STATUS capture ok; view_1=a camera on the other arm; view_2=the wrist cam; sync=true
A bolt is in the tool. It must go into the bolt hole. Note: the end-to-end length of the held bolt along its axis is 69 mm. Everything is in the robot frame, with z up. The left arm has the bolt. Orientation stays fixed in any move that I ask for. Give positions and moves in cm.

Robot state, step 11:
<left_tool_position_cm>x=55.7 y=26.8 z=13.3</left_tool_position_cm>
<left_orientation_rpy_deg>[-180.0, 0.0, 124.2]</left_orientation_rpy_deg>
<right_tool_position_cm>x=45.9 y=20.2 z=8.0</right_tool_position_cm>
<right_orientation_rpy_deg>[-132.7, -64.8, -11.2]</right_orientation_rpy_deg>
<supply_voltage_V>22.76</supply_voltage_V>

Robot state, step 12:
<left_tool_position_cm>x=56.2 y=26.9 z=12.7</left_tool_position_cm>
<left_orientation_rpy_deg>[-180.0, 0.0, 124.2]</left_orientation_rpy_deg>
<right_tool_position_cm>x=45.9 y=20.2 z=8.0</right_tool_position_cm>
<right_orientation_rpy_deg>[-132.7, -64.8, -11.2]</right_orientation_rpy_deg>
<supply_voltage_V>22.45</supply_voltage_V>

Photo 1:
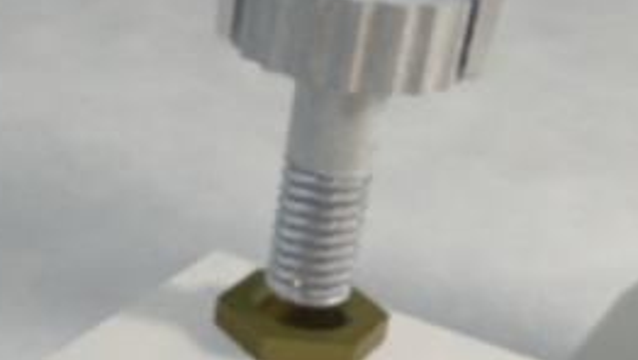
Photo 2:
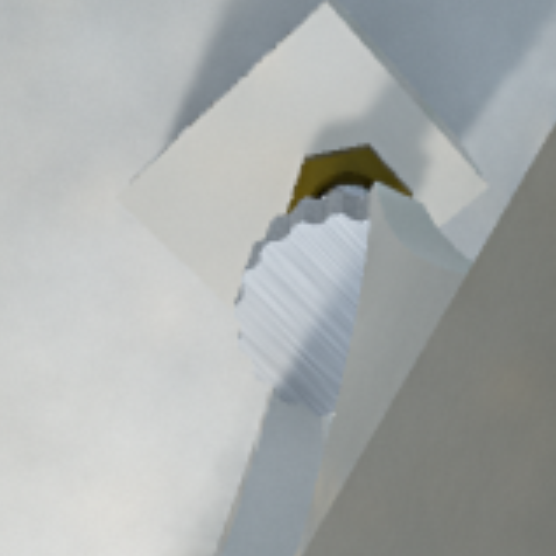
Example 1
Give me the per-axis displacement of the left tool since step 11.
x=0.5 y=0.1 z=-0.6
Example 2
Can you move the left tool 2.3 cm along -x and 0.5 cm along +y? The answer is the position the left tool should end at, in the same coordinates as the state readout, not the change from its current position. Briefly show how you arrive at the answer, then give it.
Now at x=56.2 y=26.9 z=12.7
Move by x=-2.3 y=0.5 z=0.0
x: 56.2 - 2.3 = 53.9
y: 26.9 + 0.5 = 27.4
z: 12.7 + 0.0 = 12.7
=> x=53.9 y=27.4 z=12.7
